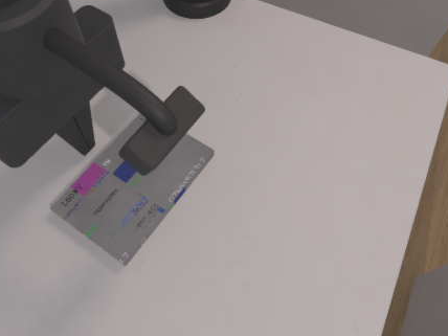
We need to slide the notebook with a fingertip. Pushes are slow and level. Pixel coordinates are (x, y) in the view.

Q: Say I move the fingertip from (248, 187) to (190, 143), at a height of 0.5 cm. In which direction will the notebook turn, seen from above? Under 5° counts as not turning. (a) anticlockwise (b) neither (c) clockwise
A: a
